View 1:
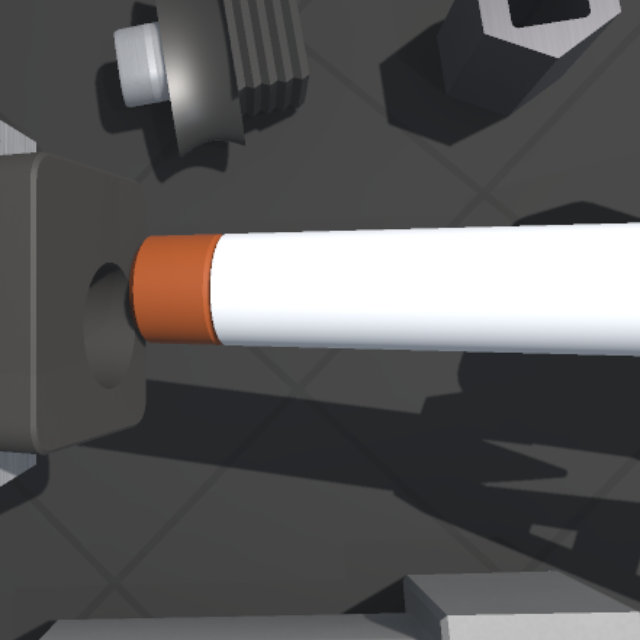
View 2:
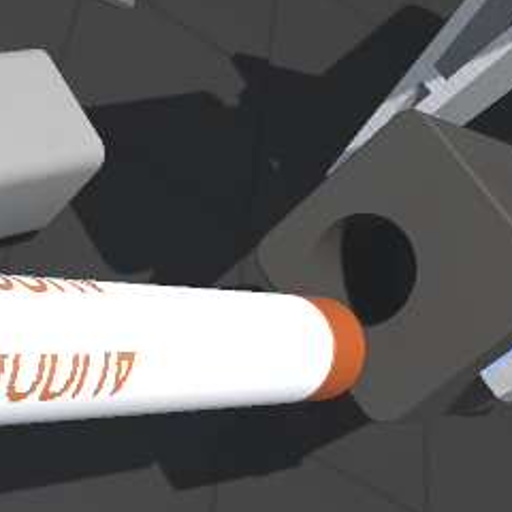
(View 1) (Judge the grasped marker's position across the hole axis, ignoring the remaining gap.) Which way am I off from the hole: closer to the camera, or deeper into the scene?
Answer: Deeper into the scene.
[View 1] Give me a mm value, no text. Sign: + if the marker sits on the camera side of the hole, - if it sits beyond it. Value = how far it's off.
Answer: -11.7
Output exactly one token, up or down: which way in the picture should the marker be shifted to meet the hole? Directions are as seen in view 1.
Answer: down
